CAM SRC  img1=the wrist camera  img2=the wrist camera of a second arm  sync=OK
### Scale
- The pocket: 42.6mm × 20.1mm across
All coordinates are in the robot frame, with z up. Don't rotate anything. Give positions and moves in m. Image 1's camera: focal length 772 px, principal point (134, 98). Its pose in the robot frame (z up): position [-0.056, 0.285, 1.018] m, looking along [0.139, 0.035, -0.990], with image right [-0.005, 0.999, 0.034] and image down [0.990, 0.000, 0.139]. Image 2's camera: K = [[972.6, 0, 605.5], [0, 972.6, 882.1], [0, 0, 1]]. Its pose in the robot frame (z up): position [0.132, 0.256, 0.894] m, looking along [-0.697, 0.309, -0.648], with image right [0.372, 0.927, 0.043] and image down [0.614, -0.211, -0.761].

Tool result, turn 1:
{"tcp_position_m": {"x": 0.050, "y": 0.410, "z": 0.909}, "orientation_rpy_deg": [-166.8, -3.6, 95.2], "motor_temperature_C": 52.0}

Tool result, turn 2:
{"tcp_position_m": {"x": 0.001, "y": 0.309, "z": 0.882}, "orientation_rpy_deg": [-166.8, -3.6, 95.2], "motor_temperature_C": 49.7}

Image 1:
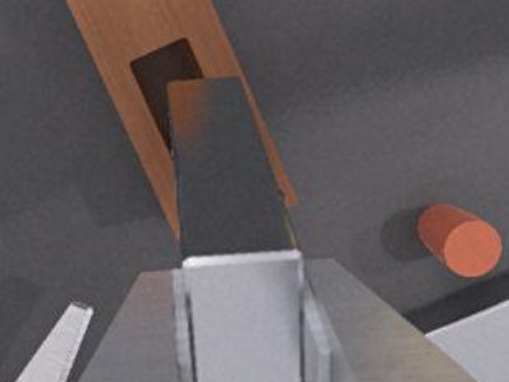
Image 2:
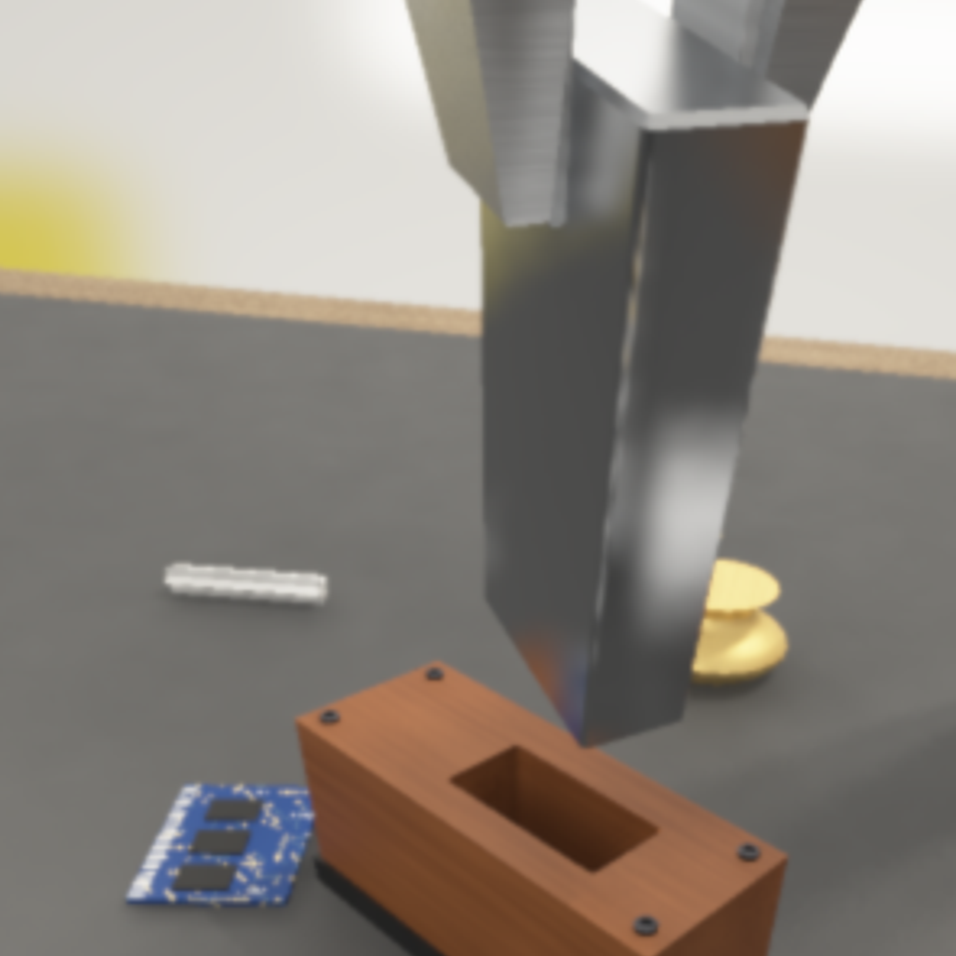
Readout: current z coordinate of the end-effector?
0.882 m

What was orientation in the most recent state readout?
[-166.8, -3.6, 95.2]

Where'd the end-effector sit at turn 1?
{"x": 0.050, "y": 0.410, "z": 0.909}

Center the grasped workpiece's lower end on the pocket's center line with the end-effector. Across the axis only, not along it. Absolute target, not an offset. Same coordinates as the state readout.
{"x": -0.004, "y": 0.306, "z": 0.882}

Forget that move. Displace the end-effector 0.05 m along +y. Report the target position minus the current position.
{"x": 0.000, "y": 0.050, "z": 0.000}
